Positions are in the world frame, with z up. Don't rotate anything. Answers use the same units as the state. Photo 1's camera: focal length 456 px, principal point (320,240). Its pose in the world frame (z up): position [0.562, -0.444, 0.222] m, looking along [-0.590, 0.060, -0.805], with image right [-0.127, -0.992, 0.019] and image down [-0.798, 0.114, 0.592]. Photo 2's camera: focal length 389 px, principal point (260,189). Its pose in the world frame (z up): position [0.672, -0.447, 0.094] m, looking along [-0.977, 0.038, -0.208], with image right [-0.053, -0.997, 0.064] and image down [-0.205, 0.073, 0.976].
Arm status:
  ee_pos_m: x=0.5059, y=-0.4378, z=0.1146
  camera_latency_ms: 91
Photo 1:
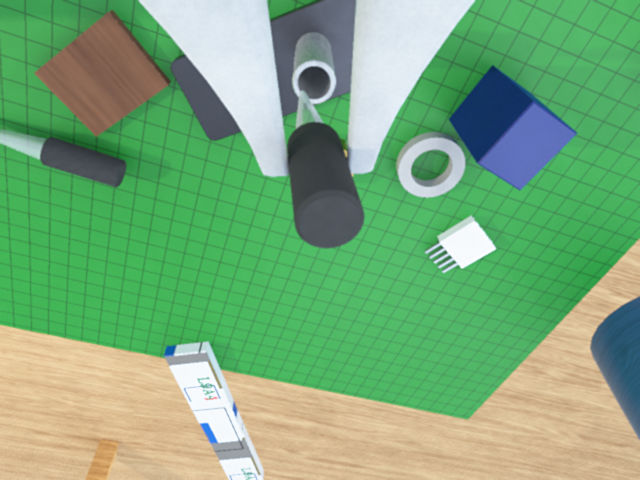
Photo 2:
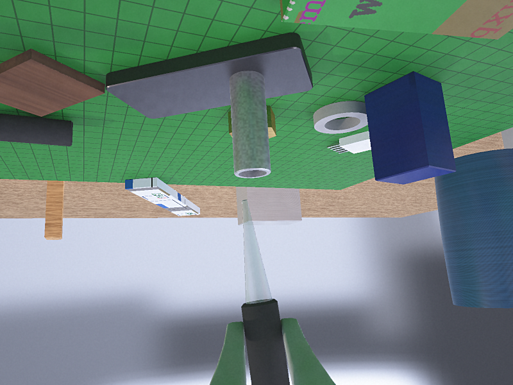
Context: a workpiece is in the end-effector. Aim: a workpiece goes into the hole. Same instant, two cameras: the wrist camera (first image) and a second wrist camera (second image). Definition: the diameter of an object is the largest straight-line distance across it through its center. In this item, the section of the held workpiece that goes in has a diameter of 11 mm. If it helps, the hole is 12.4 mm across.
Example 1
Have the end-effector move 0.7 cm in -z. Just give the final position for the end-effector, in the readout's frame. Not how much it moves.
x=0.5059, y=-0.4378, z=0.1076
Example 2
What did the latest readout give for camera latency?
91 ms
